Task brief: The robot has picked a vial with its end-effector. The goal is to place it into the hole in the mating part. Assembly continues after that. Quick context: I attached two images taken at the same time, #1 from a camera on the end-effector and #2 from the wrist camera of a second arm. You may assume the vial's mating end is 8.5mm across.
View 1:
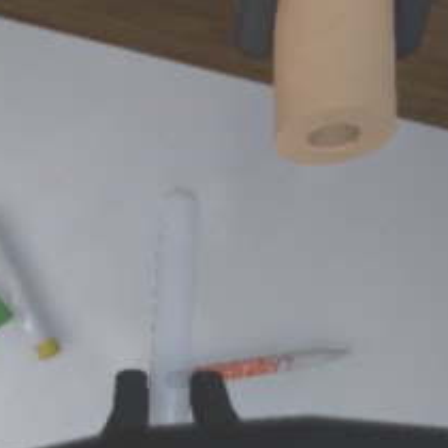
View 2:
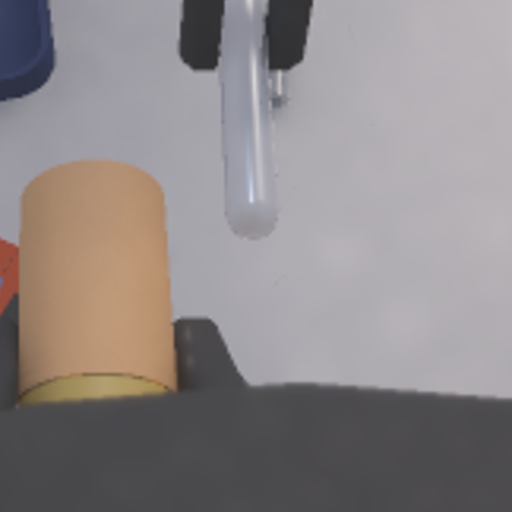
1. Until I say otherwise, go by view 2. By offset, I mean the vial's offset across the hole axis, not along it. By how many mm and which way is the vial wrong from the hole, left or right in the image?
24.0 mm right
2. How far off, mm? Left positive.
-24.0 mm
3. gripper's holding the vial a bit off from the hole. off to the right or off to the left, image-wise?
to the right
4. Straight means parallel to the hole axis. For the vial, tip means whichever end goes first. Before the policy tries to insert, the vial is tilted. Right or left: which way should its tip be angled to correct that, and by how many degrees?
Right, 2.7 degrees
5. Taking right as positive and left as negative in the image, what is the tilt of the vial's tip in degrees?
-2.7°
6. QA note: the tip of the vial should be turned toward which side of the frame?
Right
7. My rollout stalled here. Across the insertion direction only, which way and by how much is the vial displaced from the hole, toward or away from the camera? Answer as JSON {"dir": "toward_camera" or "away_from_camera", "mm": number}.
{"dir": "away_from_camera", "mm": 18.5}
